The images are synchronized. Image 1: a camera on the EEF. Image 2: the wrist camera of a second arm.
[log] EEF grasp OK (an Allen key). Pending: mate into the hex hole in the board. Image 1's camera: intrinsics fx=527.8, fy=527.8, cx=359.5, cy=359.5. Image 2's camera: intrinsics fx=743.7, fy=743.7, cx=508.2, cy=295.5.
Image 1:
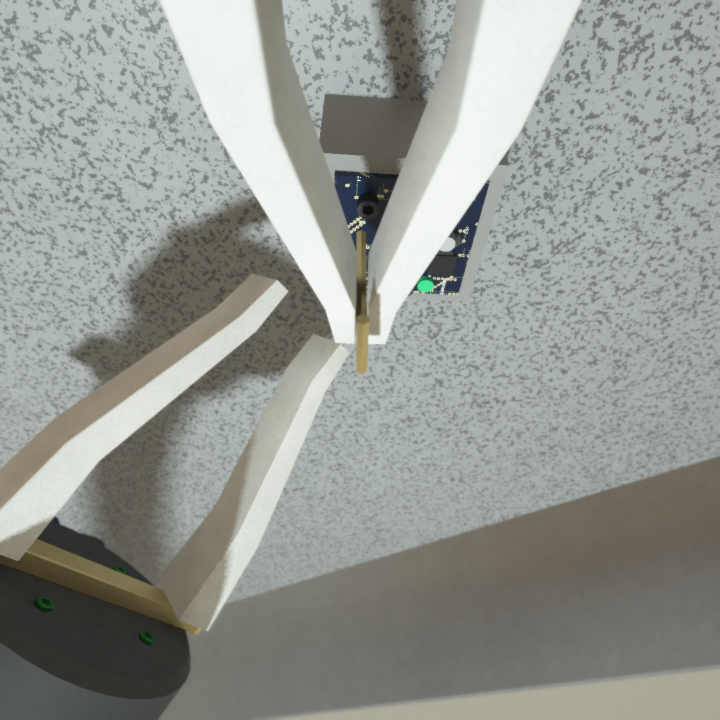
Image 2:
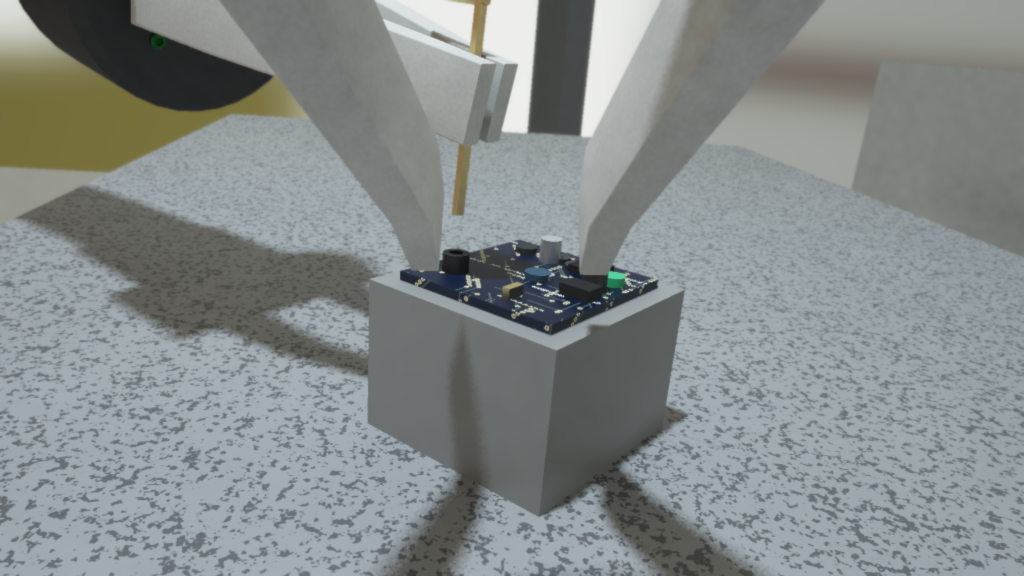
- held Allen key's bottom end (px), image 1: (361, 233)
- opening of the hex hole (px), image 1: (367, 210)
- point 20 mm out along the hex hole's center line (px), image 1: (367, 248)
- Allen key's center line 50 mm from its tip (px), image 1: (361, 360)
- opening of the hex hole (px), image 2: (456, 252)
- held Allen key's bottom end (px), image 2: (457, 214)
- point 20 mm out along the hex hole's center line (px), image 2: (460, 177)
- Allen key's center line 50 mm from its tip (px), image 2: (480, 5)
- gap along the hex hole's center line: 10.9 mm
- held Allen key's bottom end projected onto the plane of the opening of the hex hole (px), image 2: (455, 255)
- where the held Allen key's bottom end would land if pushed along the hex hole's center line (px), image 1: (361, 213)
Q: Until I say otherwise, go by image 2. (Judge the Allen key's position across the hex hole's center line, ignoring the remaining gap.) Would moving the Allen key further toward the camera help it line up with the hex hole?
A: No
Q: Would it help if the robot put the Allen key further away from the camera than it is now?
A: Yes
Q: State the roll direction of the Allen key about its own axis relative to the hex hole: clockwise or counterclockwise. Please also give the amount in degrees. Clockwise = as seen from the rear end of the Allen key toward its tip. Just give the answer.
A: counterclockwise, 3°
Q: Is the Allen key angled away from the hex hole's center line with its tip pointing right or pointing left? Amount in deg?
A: left, 3°
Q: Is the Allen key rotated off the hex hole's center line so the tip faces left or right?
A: left
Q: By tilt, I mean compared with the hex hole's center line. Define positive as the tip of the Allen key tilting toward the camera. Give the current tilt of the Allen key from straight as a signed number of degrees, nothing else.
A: -2
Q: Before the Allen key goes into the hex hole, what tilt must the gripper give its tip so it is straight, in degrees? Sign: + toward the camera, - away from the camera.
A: +2°
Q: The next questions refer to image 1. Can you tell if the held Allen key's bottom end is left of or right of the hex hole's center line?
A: left
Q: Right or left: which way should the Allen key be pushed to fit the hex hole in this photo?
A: It should be pushed to the right.
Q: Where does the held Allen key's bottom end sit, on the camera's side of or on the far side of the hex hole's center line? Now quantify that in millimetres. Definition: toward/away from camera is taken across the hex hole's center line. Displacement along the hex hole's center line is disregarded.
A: far side, 1.4 mm
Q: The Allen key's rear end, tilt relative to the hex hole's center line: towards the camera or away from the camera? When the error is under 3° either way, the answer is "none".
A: away
